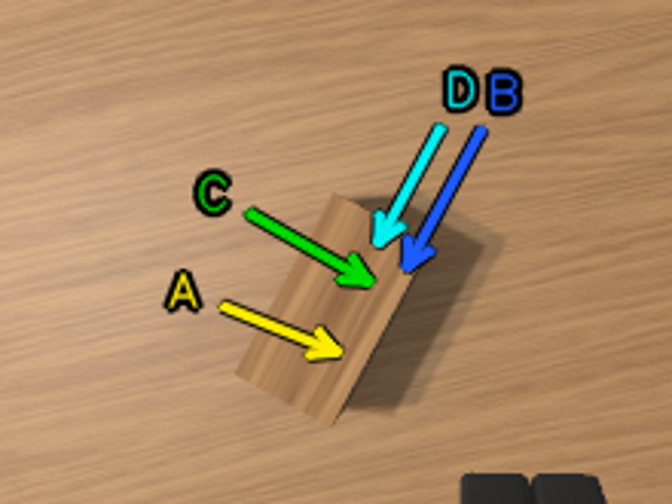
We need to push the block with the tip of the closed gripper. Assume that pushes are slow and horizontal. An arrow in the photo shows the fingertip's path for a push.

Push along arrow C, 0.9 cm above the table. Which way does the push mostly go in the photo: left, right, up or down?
right

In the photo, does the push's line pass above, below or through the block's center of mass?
Above it

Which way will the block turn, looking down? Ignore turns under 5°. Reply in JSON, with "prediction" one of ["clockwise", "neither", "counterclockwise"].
{"prediction": "clockwise"}
